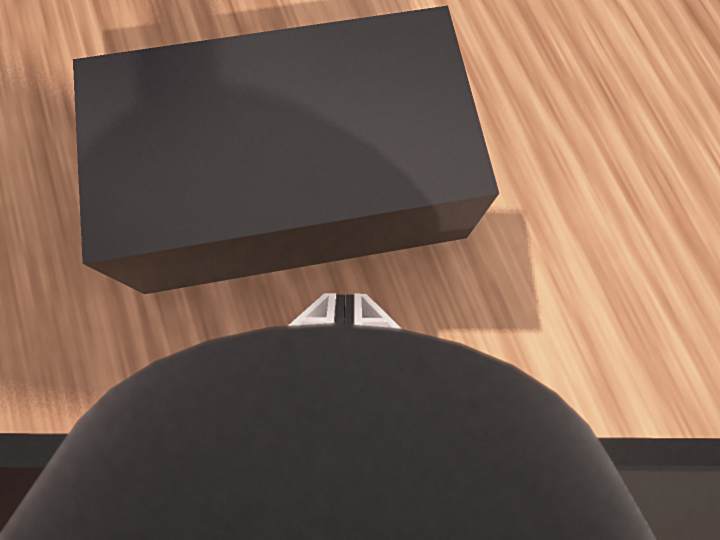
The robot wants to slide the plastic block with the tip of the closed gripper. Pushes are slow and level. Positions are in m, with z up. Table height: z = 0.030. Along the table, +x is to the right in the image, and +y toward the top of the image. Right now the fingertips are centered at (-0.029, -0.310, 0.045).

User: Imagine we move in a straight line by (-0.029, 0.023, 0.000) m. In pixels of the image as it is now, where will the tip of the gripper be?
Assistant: (234, 220)

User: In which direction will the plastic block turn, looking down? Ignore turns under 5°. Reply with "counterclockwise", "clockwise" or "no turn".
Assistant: clockwise

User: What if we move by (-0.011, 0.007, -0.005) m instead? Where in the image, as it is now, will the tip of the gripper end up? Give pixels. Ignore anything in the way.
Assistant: (303, 284)
